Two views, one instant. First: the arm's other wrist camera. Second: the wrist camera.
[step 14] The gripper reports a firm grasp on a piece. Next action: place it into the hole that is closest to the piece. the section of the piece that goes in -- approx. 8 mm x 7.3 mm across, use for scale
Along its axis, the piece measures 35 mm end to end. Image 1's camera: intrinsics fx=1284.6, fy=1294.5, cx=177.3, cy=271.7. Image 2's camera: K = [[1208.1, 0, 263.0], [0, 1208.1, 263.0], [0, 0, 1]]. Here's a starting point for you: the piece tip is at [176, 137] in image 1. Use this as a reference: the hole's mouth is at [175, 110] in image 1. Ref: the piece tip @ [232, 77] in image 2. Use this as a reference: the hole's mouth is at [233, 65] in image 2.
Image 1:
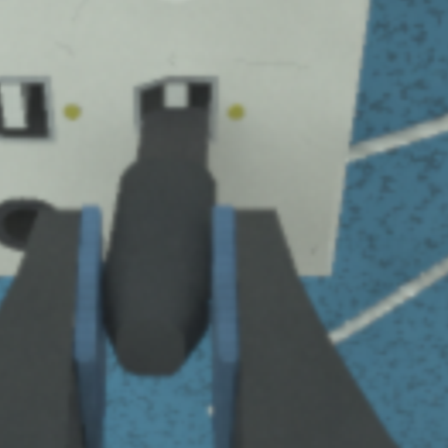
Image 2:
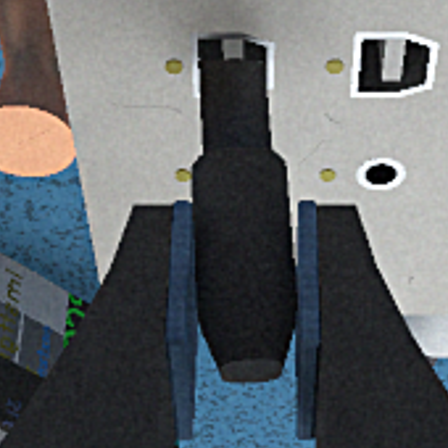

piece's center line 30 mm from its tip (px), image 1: [154, 315]
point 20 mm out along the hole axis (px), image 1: [175, 247]
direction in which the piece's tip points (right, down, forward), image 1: [0.07, -0.62, 0.78]
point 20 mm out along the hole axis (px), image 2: [230, 203]
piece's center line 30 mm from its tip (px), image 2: [248, 328]
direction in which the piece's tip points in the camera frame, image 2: [-0.07, -0.90, 0.42]
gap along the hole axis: 0.3 cm
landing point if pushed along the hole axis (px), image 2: [232, 58]
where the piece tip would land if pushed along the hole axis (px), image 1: [176, 117]
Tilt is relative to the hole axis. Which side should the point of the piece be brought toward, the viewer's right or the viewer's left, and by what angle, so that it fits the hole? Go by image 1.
The viewer's left, 3.8°
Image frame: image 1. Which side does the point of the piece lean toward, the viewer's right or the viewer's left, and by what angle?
The viewer's right, 3.8°
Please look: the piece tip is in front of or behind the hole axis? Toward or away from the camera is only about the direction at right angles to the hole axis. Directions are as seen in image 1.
behind
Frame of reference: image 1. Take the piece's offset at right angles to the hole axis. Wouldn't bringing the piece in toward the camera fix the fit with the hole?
Yes
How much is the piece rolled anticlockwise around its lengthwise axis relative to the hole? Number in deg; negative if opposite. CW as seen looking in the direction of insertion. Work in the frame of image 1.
0.0
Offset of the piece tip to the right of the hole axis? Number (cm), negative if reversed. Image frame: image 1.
0.0
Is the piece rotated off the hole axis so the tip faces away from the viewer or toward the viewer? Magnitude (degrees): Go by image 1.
away, 11.3 deg
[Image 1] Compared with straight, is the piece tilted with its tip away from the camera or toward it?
It's tilted with its tip away from the camera.
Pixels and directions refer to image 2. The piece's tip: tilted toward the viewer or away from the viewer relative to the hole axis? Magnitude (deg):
toward, 11.1 deg
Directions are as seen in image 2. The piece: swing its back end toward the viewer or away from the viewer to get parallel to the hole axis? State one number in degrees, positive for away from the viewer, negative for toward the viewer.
-11.1
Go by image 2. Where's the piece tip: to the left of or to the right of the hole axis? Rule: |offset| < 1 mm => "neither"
neither
